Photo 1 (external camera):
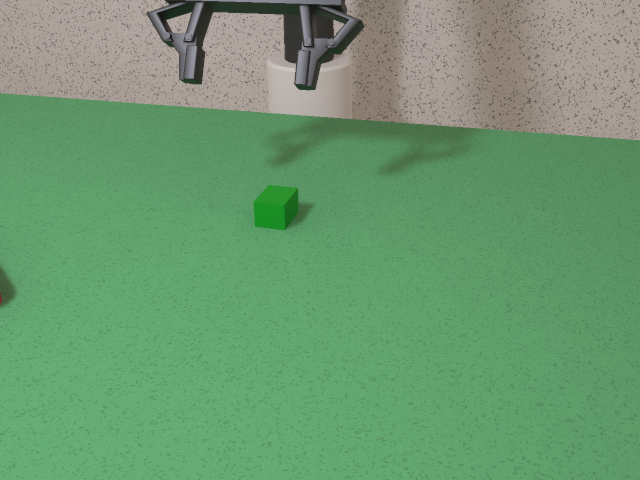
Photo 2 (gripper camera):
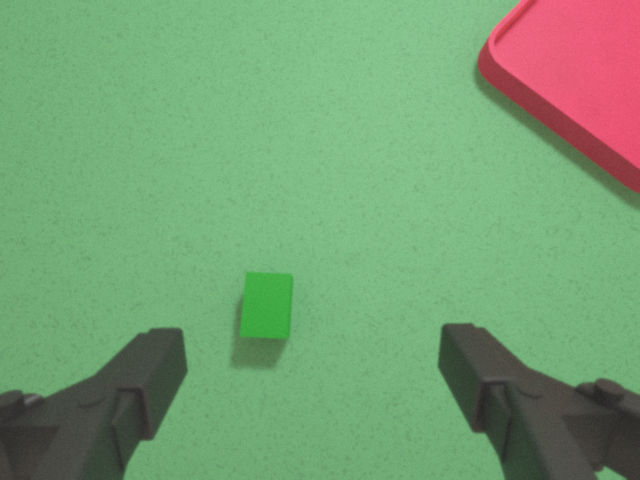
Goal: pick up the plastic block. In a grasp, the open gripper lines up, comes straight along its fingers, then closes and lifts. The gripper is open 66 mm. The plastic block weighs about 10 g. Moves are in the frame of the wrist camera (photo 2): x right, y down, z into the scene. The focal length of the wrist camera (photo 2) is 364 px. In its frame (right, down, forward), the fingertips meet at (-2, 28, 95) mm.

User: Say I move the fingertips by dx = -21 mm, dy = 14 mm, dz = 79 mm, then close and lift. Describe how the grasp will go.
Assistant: It's held firmly, and lifts cleanly.

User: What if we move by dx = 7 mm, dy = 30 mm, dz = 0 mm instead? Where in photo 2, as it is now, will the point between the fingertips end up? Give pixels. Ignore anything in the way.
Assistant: (338, 462)

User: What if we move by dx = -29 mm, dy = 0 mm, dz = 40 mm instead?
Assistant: (237, 316)

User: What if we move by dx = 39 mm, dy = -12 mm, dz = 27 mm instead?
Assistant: (430, 287)

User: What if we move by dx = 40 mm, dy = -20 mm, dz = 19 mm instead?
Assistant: (442, 266)

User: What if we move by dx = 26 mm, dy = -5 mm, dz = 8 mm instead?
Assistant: (406, 322)

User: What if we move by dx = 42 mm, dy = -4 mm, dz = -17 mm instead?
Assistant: (507, 352)

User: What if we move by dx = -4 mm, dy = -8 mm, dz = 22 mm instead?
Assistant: (303, 303)

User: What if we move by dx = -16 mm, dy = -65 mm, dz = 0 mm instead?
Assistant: (251, 98)
